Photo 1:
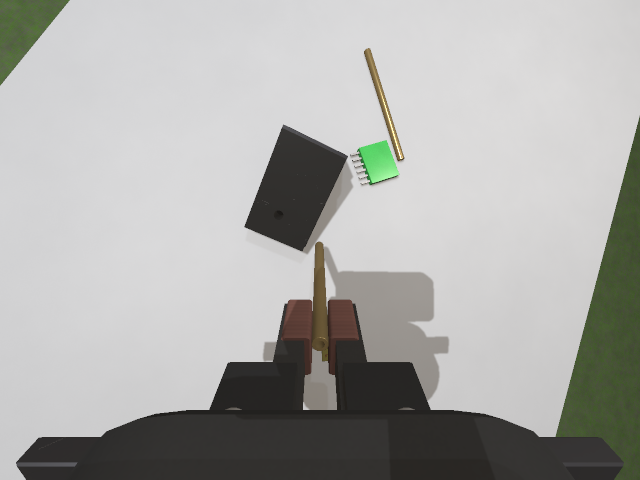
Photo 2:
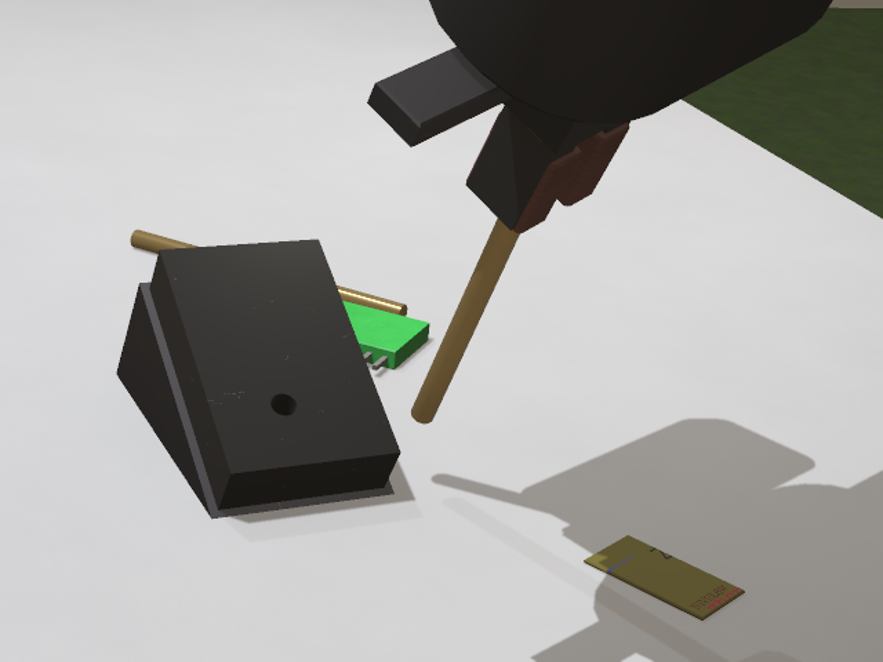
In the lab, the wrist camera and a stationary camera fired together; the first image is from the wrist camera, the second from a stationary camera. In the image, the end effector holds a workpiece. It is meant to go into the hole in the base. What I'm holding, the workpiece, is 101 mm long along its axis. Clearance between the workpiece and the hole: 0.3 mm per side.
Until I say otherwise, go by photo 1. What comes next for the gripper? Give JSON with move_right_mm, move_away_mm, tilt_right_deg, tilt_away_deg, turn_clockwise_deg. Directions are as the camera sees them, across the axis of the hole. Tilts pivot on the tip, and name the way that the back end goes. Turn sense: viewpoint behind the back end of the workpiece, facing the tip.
{"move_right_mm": -32.6, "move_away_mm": -14.5, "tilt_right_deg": 0, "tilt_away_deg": 1, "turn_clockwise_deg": 0}
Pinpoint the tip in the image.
[319, 245]
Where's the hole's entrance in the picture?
[278, 215]
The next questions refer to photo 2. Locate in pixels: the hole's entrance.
[283, 404]
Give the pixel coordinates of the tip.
[422, 414]
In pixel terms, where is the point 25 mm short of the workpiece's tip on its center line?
[450, 352]
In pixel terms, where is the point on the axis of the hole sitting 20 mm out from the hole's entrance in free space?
[302, 355]
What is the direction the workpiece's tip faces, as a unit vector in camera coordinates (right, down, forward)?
[-0.28, 0.63, 0.72]
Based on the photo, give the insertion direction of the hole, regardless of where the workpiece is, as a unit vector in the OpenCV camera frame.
[-0.29, 0.62, 0.73]
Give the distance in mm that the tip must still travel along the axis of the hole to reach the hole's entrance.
1.2 mm
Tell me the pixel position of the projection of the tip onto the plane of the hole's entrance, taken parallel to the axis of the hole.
[421, 416]
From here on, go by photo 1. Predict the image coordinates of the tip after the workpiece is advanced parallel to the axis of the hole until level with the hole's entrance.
[319, 245]
